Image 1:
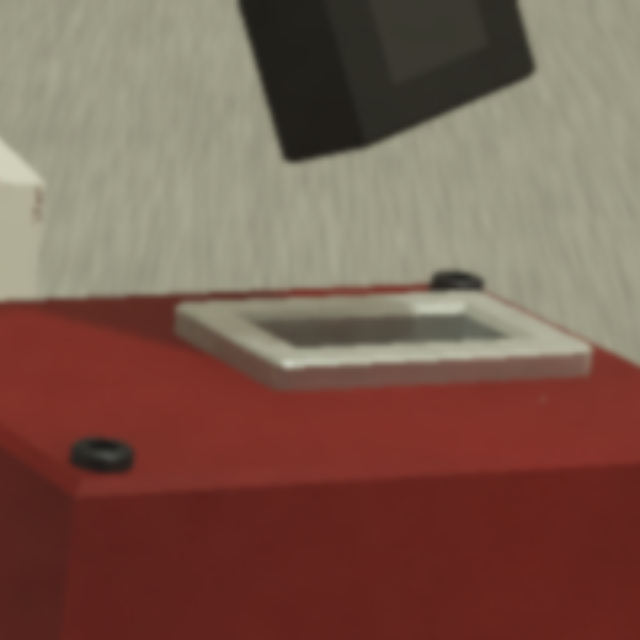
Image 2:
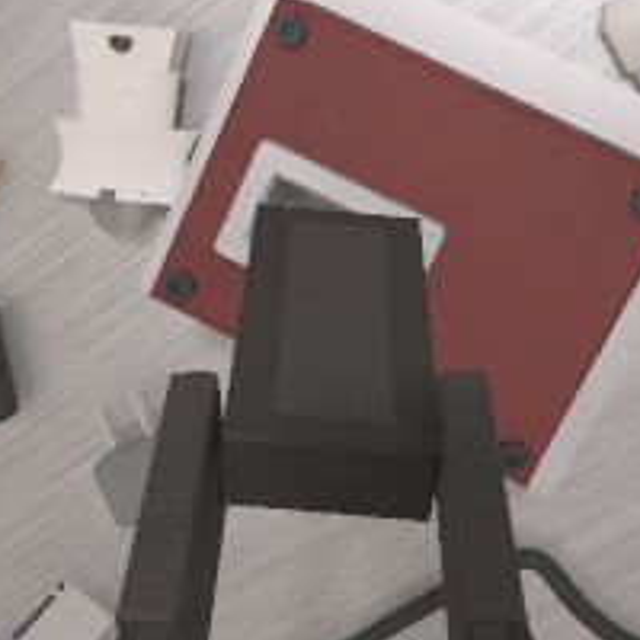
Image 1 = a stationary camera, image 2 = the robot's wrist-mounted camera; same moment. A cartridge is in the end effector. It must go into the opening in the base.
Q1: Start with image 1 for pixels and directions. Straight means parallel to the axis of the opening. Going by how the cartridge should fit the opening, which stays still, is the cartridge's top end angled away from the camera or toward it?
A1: The top end is angled 4.9 degrees away from the camera.
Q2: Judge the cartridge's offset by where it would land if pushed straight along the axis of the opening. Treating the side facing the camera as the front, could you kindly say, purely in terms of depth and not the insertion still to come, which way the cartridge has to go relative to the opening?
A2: Toward the back
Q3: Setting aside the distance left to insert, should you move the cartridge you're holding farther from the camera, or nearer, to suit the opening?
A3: Farther
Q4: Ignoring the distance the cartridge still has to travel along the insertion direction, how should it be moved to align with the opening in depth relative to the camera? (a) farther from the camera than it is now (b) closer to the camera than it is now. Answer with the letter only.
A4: a
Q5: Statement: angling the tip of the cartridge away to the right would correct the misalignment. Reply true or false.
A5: false
